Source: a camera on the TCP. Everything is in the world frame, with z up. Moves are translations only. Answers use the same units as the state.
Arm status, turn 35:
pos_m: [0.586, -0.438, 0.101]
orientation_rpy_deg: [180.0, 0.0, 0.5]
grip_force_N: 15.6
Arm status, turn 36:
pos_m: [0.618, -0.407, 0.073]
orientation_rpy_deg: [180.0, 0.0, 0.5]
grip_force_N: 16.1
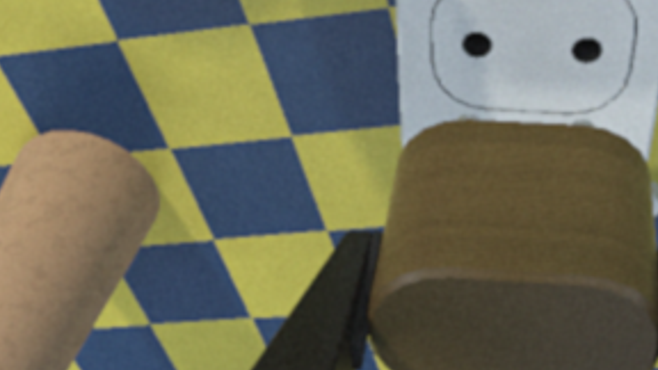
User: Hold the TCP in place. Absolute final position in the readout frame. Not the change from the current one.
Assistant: [0.618, -0.407, 0.073]
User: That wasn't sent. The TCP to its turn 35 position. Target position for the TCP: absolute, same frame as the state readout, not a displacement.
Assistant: [0.586, -0.438, 0.101]
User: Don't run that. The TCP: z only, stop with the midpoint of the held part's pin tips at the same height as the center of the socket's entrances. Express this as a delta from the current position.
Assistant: [0.000, 0.000, -0.013]
